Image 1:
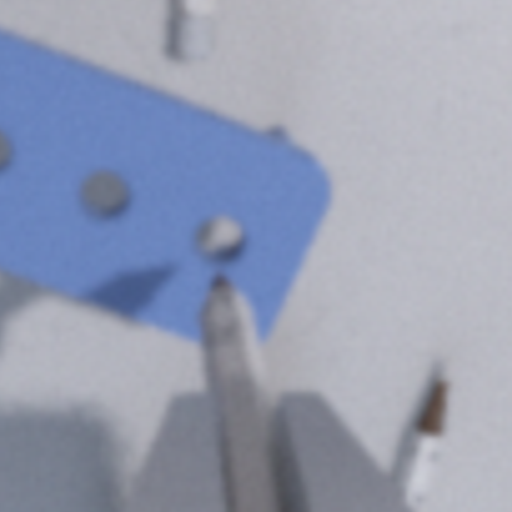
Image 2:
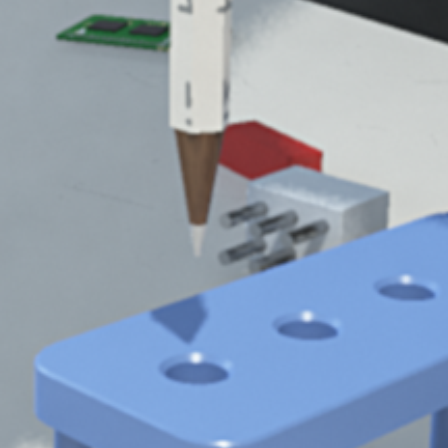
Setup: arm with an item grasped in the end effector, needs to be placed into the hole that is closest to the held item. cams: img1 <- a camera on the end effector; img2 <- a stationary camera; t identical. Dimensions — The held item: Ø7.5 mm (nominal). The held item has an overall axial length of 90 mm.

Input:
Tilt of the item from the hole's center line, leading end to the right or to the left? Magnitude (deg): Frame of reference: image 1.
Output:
0°

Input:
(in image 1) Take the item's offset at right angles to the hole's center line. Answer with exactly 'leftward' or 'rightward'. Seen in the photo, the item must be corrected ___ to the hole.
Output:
rightward

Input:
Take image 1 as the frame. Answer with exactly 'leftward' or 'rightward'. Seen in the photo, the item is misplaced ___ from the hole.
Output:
leftward
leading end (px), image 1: [218, 272]
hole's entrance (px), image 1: [219, 241]
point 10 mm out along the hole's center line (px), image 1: [222, 259]
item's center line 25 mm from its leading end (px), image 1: [227, 331]
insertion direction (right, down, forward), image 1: [-0.01, -0.35, 0.94]
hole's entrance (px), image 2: [197, 368]
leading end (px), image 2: [197, 254]
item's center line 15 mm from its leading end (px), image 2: [199, 139]
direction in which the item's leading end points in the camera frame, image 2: [-0.03, 0.96, 0.29]
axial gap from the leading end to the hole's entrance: 14.8 mm
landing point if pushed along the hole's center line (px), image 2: [194, 365]
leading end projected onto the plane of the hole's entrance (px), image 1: [214, 245]
